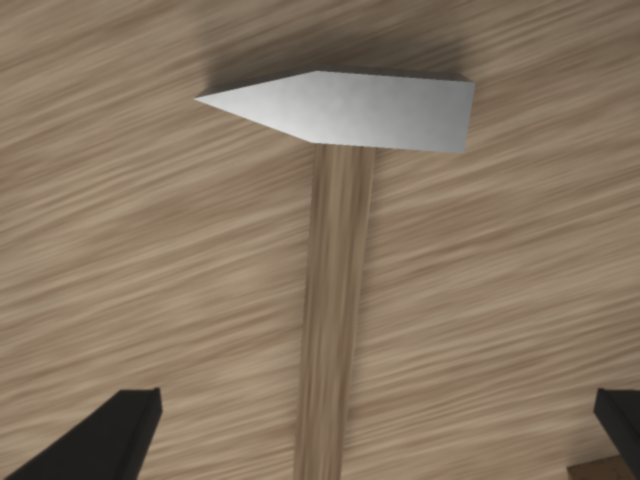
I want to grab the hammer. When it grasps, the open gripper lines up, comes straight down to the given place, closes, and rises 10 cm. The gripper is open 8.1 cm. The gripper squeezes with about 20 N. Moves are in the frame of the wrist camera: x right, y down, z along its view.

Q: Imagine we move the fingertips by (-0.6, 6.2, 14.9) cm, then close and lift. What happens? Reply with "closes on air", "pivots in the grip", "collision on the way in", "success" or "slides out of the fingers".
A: pivots in the grip

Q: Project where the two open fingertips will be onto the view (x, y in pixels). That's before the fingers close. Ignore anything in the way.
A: (238, 454) and (426, 454)
